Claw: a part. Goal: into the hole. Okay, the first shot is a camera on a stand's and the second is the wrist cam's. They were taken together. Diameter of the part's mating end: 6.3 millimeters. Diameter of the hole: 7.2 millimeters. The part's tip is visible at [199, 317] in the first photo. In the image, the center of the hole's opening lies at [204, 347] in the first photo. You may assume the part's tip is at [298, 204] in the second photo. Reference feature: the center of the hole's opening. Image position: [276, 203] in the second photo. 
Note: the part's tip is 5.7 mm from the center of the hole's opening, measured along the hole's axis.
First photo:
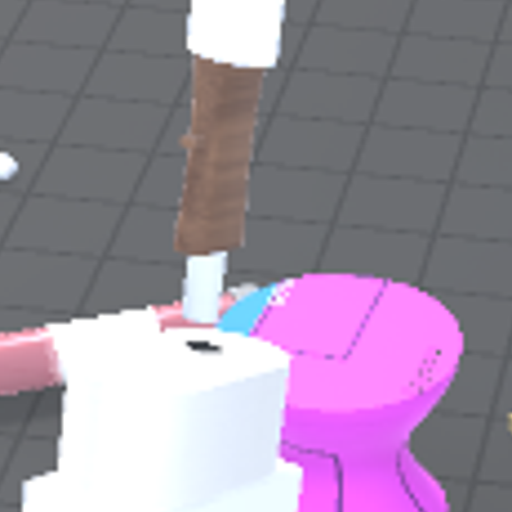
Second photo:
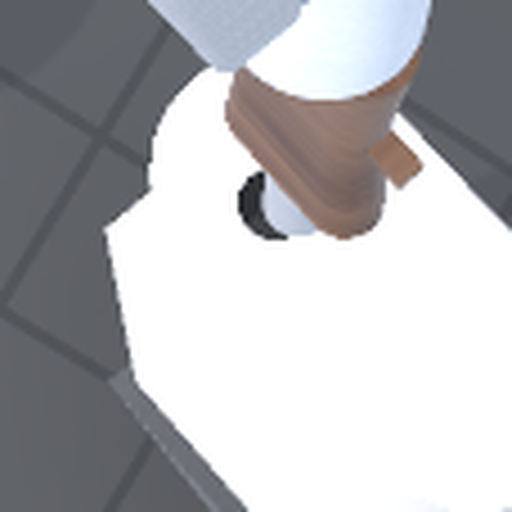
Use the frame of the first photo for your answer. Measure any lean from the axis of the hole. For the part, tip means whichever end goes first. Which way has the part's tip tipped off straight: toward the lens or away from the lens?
Away from the lens, by 2°.
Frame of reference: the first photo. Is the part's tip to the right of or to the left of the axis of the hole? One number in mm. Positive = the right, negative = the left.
-1.4
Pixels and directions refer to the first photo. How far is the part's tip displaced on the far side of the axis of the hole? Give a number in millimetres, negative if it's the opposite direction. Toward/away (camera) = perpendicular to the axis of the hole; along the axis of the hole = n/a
-2.5
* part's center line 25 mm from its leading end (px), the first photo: [217, 174]
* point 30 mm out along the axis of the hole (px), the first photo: [225, 176]
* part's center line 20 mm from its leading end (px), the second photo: [308, 125]
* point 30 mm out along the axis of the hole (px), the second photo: [277, 78]
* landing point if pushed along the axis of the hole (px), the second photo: [297, 225]
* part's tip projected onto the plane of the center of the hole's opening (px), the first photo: [195, 349]
